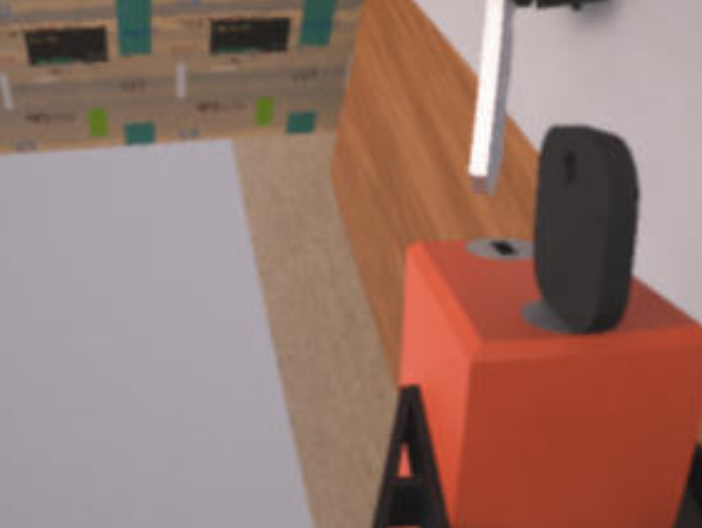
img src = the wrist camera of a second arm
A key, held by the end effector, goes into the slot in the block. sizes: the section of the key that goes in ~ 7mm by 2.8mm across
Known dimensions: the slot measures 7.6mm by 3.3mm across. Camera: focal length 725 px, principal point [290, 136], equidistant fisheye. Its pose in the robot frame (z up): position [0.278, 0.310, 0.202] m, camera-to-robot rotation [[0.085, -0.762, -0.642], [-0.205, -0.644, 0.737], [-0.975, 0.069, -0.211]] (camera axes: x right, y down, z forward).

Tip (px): [483, 193]
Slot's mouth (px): [504, 248]
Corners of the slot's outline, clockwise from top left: [488, 242], [507, 242], [520, 254], [500, 255]
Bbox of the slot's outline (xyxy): [488, 242, 520, 255]
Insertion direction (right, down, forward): [0.00, 0.99, 0.13]
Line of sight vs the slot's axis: 74.2°
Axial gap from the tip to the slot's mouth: 9 mm
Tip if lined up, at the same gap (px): [507, 195]
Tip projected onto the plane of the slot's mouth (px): [480, 246]

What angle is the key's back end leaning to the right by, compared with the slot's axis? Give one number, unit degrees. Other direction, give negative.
4.5

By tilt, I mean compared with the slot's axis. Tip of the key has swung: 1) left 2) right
1

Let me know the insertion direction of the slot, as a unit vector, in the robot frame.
[-0.84, -0.54, 0.04]

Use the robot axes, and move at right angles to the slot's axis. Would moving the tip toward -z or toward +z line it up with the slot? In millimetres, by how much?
3 mm -z

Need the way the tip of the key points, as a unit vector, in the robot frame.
[-0.75, -0.63, 0.20]

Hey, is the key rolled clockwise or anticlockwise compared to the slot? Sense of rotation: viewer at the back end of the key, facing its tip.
Clockwise

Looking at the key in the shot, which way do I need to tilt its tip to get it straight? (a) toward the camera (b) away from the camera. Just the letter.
b

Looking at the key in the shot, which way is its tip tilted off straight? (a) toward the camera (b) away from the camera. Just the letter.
a
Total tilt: 11.4°
